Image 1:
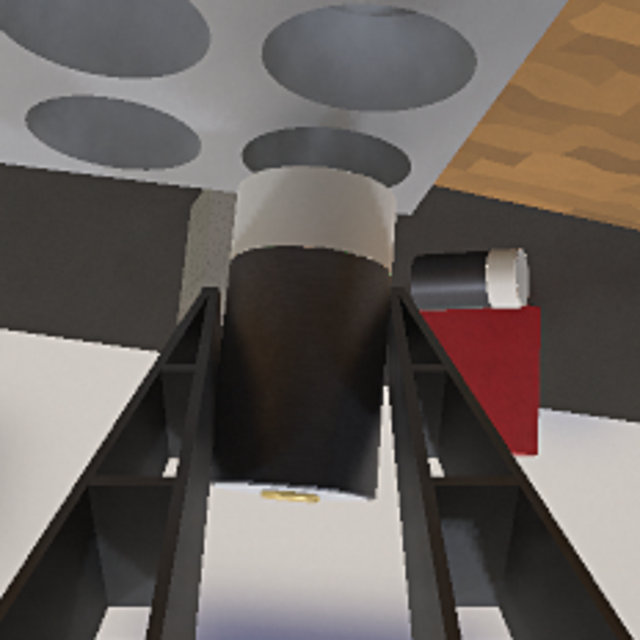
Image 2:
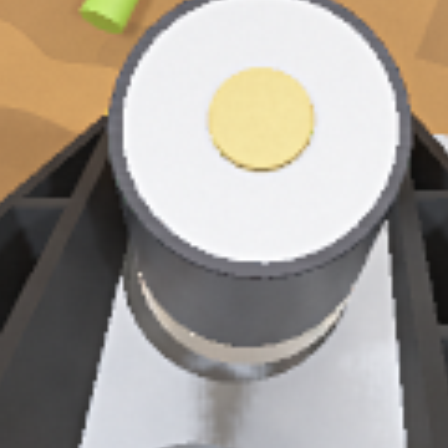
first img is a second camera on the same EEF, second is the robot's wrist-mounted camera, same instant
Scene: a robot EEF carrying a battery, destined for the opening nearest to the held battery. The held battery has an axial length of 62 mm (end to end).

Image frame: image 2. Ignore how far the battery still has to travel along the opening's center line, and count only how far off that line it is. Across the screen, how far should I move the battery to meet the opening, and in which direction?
1 mm to the left
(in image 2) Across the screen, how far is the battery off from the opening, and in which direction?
1 mm to the right
